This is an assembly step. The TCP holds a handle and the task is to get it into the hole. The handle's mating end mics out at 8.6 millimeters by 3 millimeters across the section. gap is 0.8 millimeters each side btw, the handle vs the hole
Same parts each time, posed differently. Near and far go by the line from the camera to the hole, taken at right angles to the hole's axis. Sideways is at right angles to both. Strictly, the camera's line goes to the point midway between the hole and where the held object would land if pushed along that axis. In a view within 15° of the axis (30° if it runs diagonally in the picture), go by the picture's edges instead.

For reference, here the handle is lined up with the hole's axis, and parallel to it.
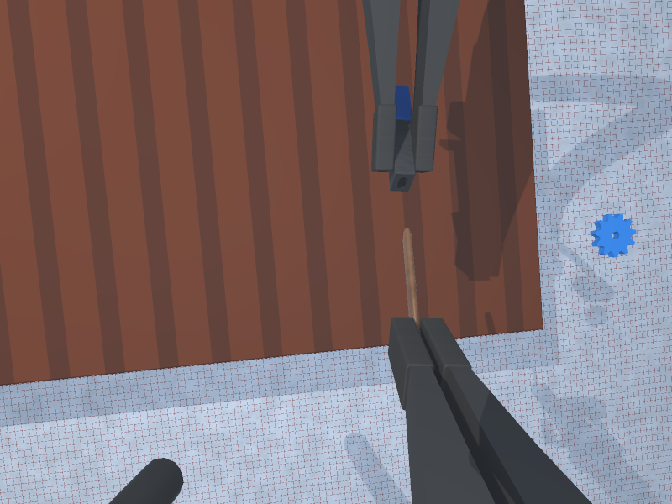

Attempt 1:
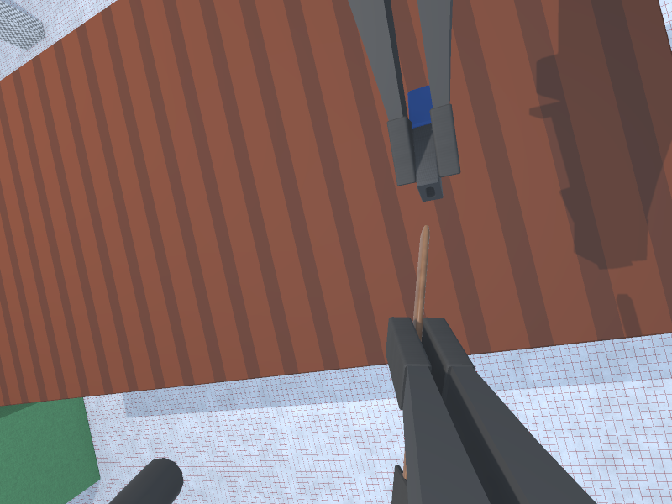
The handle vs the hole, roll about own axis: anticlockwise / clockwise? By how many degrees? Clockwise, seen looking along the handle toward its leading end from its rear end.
25° clockwise
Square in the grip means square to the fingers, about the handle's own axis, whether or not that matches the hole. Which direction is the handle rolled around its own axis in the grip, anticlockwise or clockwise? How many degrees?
0°
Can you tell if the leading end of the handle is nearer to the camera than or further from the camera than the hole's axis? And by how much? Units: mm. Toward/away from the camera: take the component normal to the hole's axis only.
0.5 mm further
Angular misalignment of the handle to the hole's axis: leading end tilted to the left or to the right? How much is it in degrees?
8° right
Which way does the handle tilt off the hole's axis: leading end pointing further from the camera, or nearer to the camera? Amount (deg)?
2° nearer
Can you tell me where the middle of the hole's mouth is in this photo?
[430, 192]
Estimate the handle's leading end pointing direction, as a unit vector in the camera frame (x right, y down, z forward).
[0.16, -0.94, 0.30]

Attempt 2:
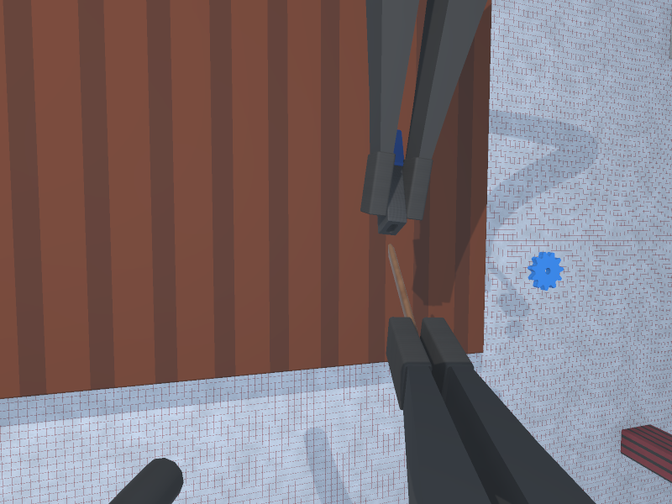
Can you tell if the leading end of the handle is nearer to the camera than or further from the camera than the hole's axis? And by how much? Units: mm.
4.1 mm further
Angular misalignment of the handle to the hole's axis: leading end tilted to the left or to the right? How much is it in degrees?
9° left
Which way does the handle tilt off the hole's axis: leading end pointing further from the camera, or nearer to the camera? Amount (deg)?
16° further
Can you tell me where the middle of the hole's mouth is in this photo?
[392, 228]
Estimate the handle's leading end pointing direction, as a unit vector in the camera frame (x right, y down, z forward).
[-0.10, -0.75, 0.65]

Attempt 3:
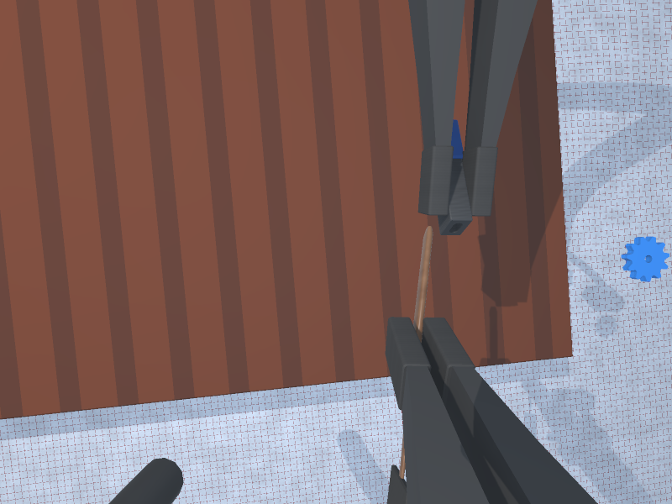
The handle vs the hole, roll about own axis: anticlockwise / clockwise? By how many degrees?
0°
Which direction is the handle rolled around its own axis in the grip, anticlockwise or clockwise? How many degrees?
1° anticlockwise
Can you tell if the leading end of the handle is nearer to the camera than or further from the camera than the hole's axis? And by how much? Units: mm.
6.2 mm nearer
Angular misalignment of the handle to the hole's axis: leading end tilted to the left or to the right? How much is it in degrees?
12° right
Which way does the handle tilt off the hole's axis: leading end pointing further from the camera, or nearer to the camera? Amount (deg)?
2° nearer
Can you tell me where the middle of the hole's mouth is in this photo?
[455, 228]
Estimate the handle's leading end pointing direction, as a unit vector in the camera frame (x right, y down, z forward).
[0.19, -0.93, 0.30]

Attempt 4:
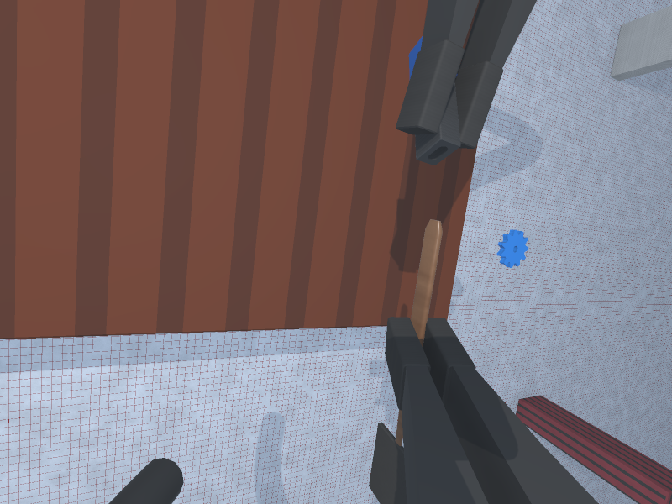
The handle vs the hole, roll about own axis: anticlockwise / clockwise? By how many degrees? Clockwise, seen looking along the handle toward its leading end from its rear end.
5° clockwise
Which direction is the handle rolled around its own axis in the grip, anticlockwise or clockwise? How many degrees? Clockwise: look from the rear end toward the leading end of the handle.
26° clockwise
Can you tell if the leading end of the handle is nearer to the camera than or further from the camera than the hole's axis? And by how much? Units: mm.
2.6 mm further
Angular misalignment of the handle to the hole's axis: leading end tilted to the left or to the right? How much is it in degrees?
13° right
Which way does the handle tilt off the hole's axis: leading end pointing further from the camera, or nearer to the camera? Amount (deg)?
28° nearer
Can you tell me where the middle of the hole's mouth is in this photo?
[437, 153]
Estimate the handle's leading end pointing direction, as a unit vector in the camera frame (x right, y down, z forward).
[0.10, -0.97, -0.20]

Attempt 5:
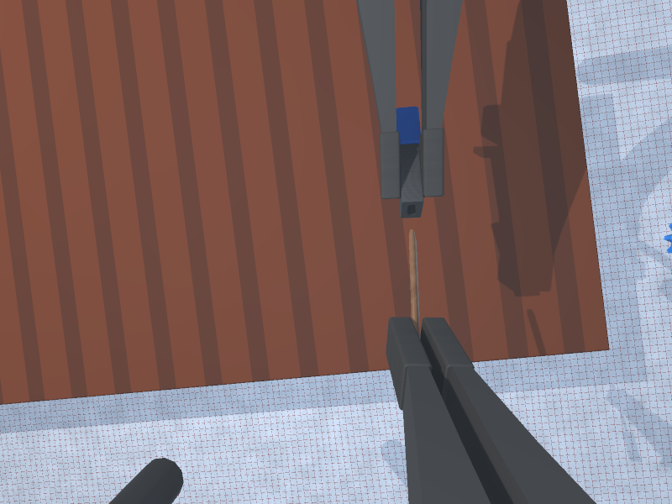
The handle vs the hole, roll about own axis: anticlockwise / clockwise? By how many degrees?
11° anticlockwise
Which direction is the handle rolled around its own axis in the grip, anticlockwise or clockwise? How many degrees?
21° anticlockwise
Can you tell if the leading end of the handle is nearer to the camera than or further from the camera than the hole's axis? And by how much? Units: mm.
3.3 mm further
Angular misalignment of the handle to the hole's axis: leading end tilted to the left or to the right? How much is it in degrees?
2° right
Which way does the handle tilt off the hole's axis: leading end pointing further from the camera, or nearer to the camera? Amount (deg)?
1° further
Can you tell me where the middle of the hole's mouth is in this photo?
[411, 210]
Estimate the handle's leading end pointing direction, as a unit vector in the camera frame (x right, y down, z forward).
[0.07, -0.90, 0.42]

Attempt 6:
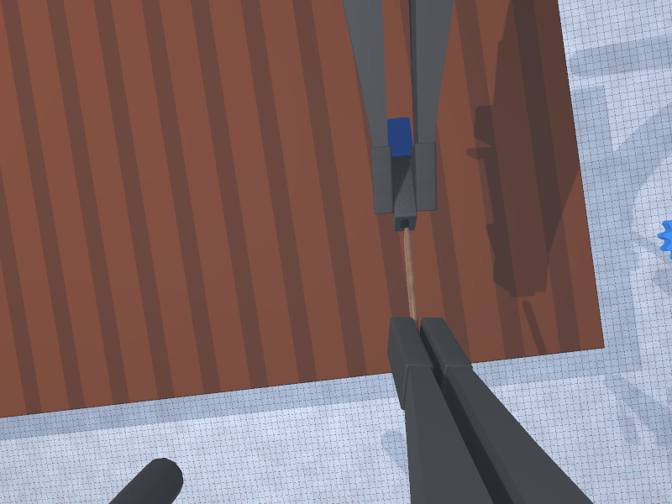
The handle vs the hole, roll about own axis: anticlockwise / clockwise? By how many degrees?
0°
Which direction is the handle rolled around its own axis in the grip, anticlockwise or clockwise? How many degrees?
9° anticlockwise
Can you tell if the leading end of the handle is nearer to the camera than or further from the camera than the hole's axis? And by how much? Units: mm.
0.0 mm
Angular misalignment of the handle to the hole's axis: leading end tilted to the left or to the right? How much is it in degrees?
0°
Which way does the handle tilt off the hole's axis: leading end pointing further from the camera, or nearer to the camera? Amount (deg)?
0°
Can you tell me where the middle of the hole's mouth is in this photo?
[405, 224]
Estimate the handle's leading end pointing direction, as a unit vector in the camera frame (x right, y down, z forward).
[0.01, -0.92, 0.39]

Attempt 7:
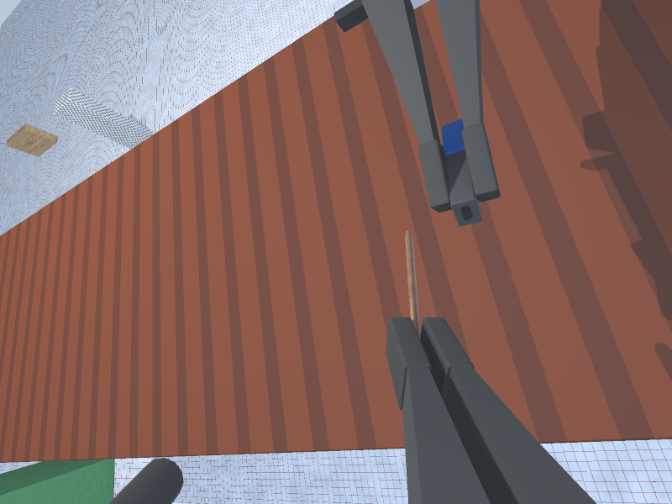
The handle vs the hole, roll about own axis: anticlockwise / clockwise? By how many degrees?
9° clockwise
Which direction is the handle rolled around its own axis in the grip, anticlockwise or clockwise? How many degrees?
23° anticlockwise
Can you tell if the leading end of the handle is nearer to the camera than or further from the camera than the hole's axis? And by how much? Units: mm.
8.7 mm further
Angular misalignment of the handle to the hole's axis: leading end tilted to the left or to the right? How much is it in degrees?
3° left
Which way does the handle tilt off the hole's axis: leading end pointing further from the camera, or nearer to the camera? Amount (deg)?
11° nearer
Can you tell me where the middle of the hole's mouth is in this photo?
[466, 213]
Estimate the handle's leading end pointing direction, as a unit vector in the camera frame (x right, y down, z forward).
[0.04, -0.89, 0.45]
